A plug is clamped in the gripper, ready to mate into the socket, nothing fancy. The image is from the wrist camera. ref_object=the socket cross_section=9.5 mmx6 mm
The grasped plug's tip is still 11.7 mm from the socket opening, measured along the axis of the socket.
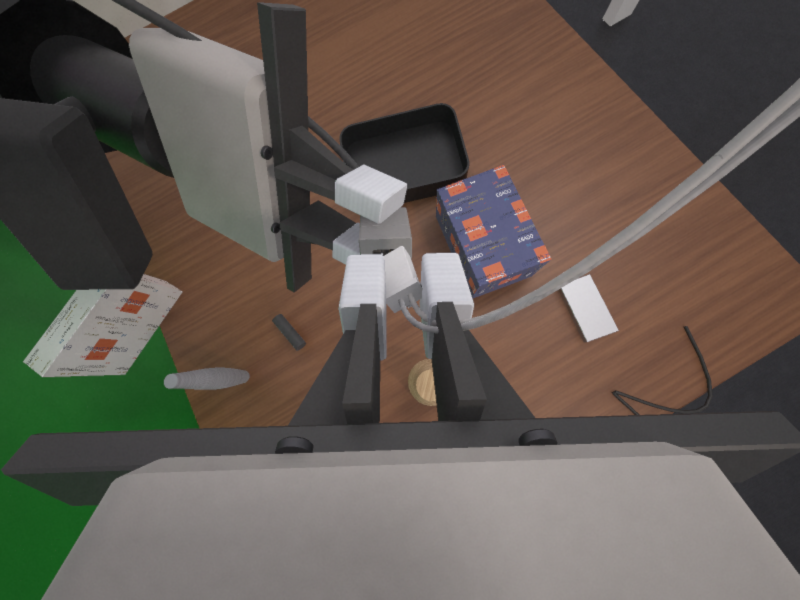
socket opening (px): [386, 256]
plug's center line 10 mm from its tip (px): [399, 276]
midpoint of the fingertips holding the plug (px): [403, 282]
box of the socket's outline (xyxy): [372, 248, 399, 263]
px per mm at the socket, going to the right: 2.8
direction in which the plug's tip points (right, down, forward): [-0.17, -0.65, 0.74]
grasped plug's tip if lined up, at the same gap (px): [387, 275]
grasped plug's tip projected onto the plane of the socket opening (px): [392, 239]
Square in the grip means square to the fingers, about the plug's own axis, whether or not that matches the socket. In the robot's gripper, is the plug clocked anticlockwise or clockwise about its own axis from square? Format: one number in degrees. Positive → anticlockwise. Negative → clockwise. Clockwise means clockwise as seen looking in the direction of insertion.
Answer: 29
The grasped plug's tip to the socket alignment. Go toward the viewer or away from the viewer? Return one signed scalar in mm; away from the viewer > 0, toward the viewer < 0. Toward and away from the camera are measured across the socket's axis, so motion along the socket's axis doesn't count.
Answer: 7
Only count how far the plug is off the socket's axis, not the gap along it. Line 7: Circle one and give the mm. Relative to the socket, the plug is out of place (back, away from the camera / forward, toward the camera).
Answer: Forward, toward the camera, 7 mm
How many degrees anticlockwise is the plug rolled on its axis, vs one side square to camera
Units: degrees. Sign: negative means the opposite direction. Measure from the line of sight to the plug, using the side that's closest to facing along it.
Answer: 17
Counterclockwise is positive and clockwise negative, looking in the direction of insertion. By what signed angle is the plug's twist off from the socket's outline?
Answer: +29°
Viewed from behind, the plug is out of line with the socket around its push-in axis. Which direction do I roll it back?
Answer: Clockwise
